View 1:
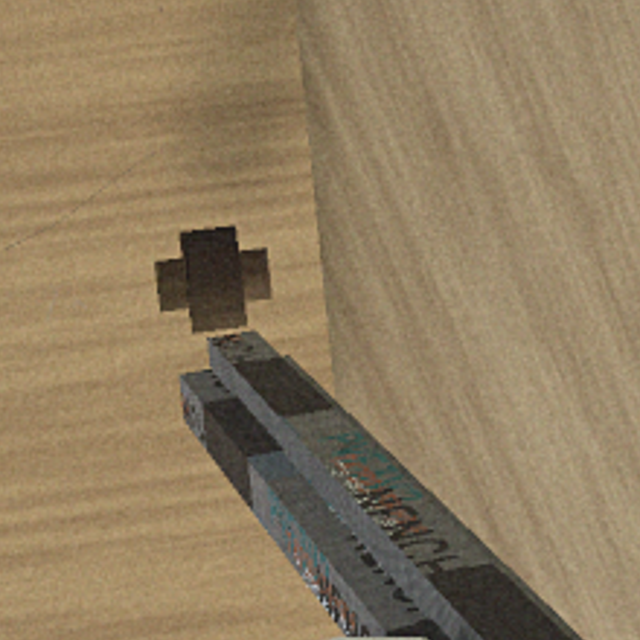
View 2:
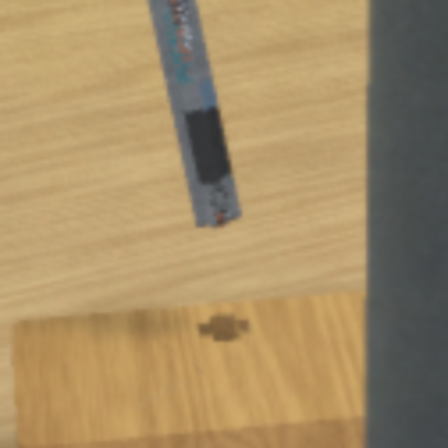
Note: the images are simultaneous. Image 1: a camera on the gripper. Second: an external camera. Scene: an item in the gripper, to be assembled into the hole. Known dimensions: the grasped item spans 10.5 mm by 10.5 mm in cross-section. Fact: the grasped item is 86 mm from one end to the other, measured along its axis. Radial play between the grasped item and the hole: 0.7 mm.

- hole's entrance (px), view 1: (213, 280)
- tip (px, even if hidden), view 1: (235, 385)
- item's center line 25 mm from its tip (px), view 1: (305, 465)
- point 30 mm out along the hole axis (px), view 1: (225, 411)
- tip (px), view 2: (219, 221)
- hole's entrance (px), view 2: (224, 327)
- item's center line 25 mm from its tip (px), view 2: (196, 116)
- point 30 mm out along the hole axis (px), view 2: (223, 209)
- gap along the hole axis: 26.6 mm
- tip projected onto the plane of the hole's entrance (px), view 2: (220, 325)
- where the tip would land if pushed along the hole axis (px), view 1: (223, 272)
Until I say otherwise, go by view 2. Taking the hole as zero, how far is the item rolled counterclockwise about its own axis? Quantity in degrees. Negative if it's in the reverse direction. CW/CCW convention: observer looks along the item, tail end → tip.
-2
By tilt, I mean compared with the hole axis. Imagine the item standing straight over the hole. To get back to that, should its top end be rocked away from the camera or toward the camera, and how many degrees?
Toward the camera, 11 degrees.
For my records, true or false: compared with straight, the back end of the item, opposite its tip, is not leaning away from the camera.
False
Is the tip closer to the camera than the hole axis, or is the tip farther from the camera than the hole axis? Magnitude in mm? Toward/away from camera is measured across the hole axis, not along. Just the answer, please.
1.0 mm farther
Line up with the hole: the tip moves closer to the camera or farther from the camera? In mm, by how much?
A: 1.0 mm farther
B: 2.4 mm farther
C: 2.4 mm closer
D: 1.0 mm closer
D
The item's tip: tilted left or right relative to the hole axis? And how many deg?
11° right
